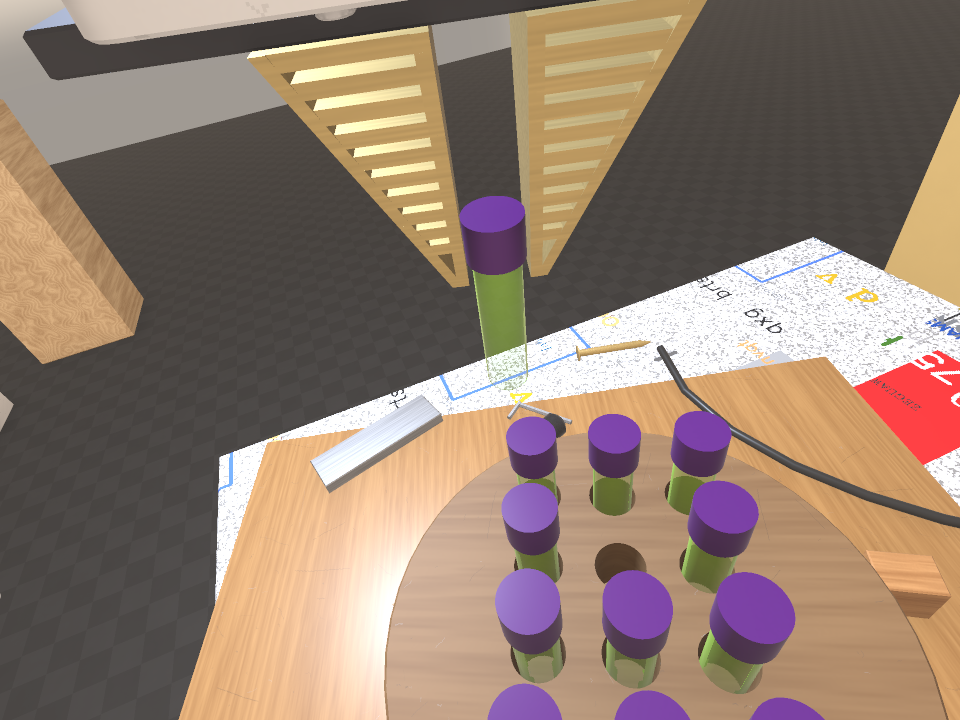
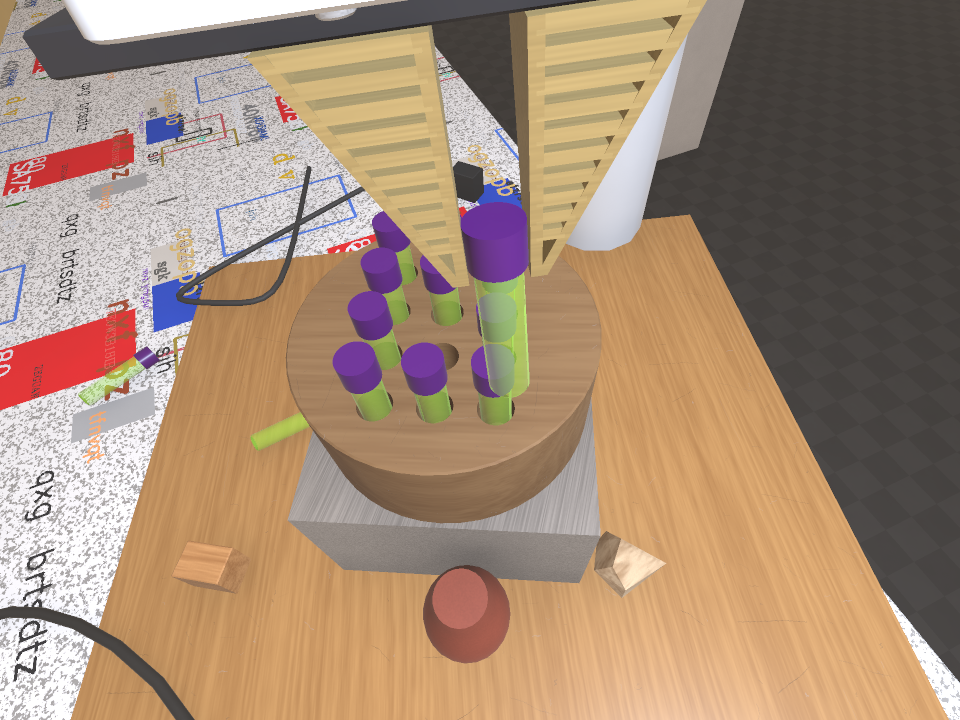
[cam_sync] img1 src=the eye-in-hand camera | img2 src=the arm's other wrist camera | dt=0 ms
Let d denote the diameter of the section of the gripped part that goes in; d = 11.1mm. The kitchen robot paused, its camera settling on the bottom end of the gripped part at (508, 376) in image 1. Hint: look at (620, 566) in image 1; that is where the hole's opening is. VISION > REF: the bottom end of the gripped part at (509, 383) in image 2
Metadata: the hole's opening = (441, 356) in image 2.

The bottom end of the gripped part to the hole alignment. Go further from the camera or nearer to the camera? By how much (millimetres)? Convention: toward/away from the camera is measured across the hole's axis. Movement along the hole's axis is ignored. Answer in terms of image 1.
Nearer, 36 mm
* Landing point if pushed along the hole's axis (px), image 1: (521, 460)
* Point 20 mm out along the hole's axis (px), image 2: (434, 323)
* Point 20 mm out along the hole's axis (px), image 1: (622, 526)
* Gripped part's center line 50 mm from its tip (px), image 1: (492, 219)
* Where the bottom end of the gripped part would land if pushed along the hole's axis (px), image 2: (510, 444)
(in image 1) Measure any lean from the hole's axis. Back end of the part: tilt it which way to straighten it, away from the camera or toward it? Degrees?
Away from the camera, 6°
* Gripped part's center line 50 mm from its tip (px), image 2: (493, 226)
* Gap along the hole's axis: 38 mm
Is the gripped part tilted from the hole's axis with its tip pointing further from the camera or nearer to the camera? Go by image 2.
Nearer
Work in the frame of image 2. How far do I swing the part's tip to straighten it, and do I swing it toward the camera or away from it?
7°, away from the camera
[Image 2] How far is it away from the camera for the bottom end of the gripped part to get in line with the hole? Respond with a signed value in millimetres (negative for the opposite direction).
40
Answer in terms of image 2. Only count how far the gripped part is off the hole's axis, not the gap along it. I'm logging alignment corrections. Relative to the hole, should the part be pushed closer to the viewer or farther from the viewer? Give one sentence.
It should be pushed farther from the viewer.
